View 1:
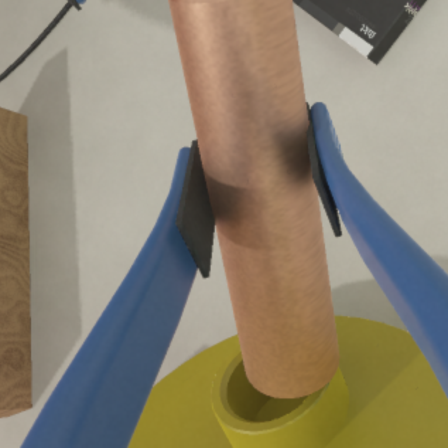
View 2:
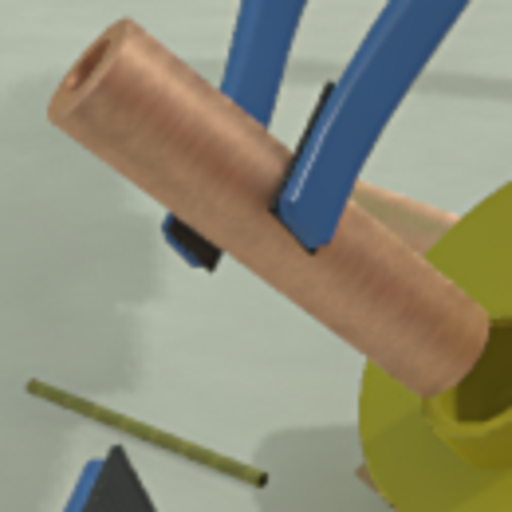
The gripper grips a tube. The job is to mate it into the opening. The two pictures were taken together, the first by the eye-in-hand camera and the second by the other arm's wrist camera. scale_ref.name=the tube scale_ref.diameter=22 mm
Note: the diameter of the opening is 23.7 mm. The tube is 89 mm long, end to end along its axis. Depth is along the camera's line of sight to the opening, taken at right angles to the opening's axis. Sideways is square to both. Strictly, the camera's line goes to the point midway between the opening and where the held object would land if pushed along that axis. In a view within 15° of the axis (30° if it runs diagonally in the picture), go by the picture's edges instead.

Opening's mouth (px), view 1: (270, 374)
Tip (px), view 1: (292, 360)
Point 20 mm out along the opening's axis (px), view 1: (240, 312)
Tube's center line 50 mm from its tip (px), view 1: (259, 170)
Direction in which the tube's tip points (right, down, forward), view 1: [0.14, 0.91, 0.40]
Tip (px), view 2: (448, 350)
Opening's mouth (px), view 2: (485, 370)
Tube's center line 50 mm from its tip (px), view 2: (261, 203)
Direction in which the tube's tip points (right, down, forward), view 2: [0.67, 0.54, 0.51]
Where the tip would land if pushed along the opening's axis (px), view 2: (460, 363)
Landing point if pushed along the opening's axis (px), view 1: (298, 374)

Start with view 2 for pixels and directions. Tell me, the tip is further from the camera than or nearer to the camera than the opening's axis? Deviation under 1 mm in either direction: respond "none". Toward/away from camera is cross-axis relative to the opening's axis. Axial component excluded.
Further

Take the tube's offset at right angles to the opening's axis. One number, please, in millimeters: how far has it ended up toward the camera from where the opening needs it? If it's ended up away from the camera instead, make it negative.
-6.7 mm

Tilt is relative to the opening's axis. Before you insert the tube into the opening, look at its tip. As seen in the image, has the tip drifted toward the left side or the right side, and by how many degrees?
The right side, 8 degrees

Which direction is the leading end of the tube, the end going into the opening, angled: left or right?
right

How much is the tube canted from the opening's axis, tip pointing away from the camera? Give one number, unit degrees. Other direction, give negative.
-8

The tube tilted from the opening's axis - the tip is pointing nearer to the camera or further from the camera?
Nearer

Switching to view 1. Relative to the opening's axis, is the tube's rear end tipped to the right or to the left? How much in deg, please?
Right, 12°

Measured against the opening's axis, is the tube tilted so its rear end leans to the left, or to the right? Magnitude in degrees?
Right, 12°

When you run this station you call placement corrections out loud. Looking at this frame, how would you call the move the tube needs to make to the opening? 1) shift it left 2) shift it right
1

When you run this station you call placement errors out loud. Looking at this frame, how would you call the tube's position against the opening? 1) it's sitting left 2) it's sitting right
2
